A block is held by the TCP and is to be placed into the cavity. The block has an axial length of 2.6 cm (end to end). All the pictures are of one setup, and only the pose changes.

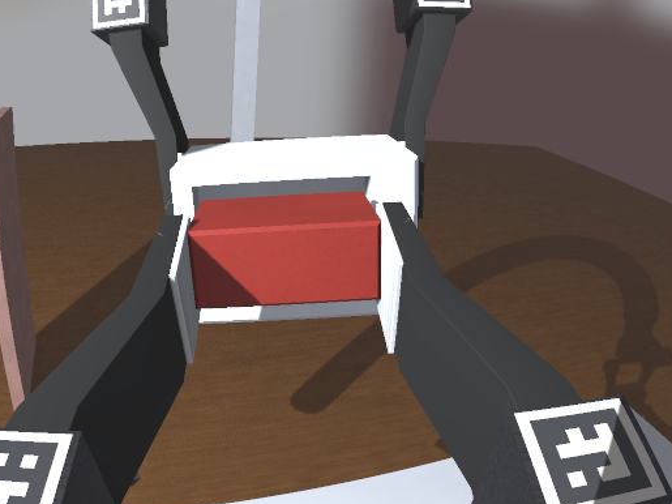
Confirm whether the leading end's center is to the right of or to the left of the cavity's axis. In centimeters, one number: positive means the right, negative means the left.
0.00
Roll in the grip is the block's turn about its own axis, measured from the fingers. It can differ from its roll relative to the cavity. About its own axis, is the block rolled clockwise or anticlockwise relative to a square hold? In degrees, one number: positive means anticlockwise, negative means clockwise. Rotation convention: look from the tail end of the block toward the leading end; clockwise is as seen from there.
0
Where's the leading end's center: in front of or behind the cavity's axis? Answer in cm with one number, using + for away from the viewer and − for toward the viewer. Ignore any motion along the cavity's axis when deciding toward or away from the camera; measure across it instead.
0.00
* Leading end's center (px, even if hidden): (284, 228)

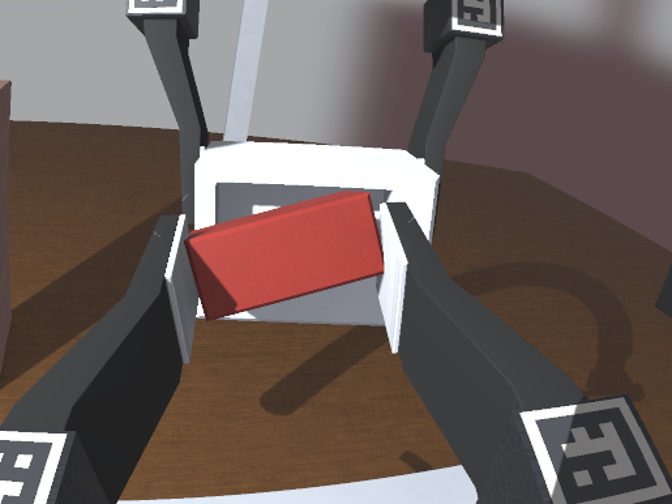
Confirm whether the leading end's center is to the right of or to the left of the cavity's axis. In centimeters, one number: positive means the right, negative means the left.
-0.64
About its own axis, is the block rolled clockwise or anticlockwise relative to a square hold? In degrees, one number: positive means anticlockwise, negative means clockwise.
11
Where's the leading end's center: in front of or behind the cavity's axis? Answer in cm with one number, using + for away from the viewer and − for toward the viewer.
0.17
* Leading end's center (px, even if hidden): (277, 243)

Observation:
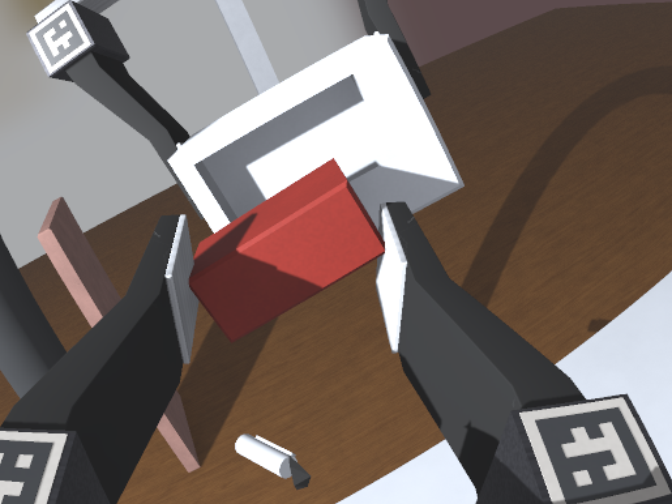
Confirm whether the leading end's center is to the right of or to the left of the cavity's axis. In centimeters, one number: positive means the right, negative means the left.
-0.22
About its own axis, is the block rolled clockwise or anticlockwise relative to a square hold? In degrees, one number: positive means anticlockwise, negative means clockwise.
30
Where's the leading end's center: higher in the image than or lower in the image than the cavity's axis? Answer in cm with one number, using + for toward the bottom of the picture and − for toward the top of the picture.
1.60
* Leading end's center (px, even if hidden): (284, 228)

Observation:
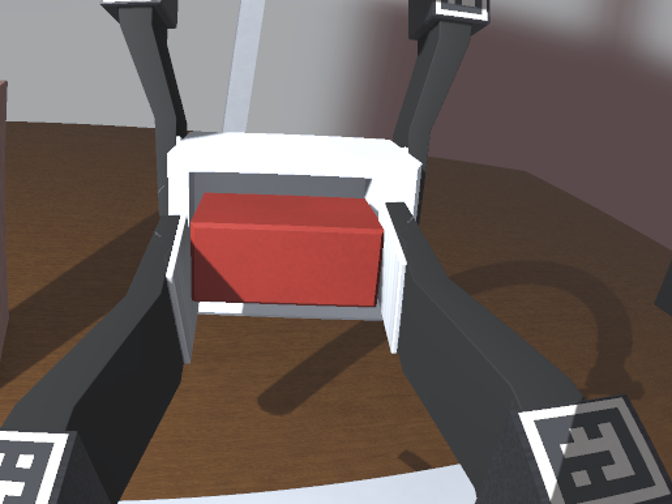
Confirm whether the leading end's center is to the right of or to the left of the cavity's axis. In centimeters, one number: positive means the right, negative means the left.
0.09
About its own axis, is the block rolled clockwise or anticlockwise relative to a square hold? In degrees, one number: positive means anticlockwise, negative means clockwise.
-6
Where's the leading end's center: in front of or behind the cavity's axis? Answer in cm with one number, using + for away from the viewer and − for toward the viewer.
0.21
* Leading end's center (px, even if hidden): (283, 228)
